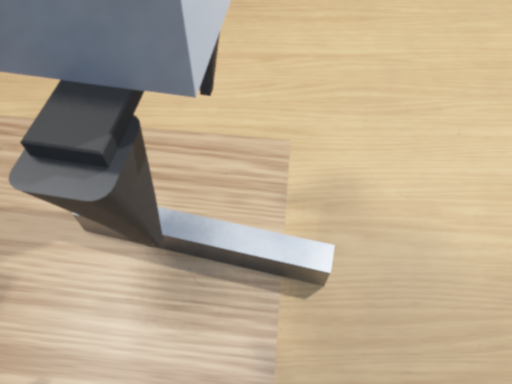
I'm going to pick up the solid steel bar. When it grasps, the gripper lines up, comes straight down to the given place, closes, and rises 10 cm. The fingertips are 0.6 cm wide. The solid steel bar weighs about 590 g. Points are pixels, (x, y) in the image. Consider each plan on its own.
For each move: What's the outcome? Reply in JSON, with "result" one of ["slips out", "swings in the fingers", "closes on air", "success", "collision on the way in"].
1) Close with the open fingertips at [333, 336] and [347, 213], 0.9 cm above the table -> {"result": "closes on air"}
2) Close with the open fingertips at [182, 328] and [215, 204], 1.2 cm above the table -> {"result": "success"}
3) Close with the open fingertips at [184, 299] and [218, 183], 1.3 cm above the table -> {"result": "success"}
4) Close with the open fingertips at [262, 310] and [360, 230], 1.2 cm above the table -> {"result": "swings in the fingers"}
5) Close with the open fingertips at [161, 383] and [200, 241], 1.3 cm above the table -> {"result": "collision on the way in"}
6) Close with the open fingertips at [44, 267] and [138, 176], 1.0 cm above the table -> {"result": "swings in the fingers"}
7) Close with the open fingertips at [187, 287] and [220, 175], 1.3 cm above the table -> {"result": "success"}
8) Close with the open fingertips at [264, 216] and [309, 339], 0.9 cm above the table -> {"result": "swings in the fingers"}
